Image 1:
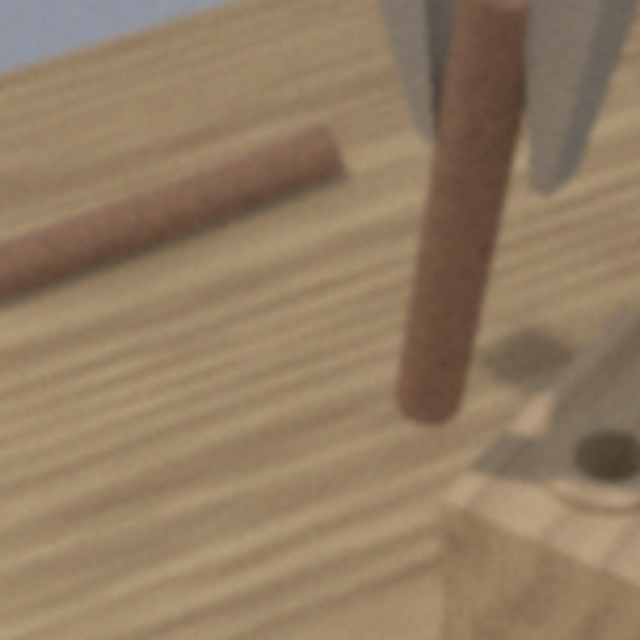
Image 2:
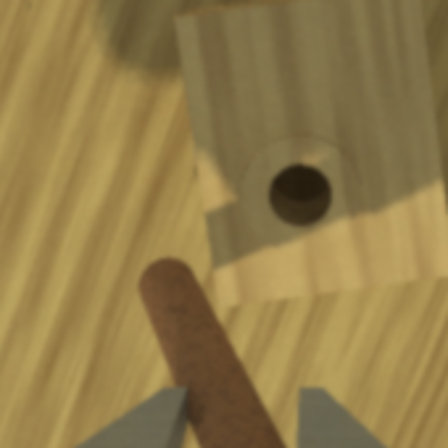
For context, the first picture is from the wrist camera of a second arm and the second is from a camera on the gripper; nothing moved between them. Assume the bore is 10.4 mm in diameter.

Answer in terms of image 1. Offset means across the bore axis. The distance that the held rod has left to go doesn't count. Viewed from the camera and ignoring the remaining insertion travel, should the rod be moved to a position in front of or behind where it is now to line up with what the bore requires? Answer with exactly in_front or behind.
in_front

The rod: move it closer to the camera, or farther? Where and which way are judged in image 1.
Closer

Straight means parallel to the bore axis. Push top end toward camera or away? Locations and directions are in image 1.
away

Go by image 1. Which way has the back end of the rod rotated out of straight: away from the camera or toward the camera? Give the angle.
Toward the camera, 13°

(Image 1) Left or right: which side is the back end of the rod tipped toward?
Right

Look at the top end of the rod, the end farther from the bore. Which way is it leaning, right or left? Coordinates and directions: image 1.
Right

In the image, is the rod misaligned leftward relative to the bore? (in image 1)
Yes
